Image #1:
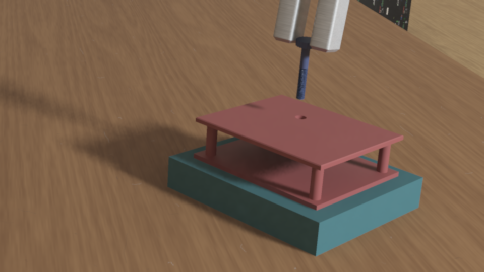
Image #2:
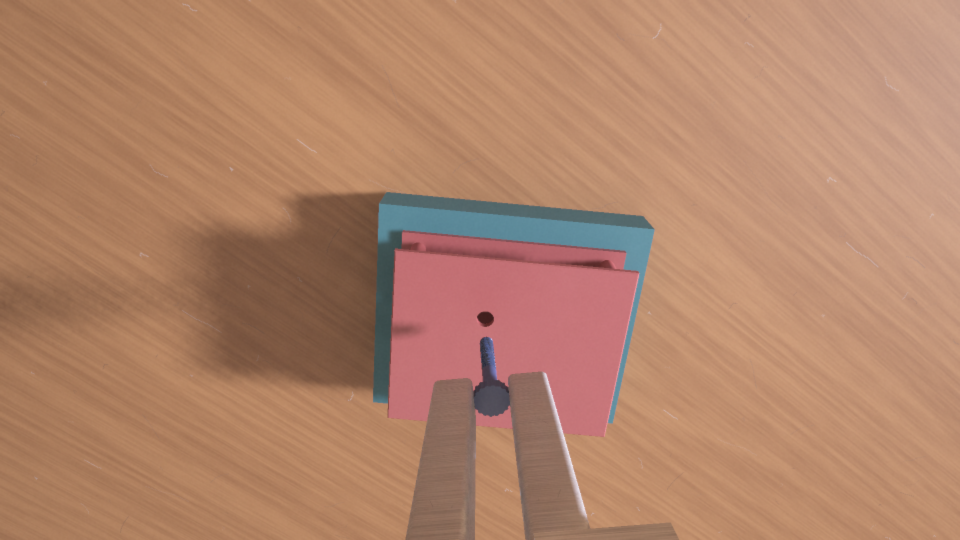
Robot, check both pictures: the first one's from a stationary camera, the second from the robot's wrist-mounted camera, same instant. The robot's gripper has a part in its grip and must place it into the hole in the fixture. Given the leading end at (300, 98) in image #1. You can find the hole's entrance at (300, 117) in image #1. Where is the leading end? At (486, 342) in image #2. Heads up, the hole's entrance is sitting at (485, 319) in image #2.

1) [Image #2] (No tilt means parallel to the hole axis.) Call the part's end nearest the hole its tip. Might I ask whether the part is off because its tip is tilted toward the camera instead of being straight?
Yes

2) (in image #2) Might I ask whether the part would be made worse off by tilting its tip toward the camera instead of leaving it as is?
Yes

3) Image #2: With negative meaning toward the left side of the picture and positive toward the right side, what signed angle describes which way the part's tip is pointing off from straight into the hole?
-3°

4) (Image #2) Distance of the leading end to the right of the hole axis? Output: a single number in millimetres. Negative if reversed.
0

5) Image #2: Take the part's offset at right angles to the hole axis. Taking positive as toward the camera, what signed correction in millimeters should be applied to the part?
+3 mm

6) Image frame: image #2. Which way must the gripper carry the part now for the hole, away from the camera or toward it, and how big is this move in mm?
Toward the camera, 3 mm.
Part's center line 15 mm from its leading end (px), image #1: (303, 67)
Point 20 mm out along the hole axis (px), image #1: (304, 75)
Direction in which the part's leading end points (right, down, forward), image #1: [-0.08, 0.91, 0.41]
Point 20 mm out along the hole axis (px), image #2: (485, 351)
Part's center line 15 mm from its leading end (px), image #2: (489, 371)
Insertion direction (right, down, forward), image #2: [0.02, -0.37, 0.93]
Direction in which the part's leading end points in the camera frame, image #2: [-0.03, -0.42, 0.91]
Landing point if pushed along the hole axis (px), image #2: (486, 326)
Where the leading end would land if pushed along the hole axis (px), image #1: (298, 118)

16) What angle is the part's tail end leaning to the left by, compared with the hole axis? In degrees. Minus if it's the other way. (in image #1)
-1
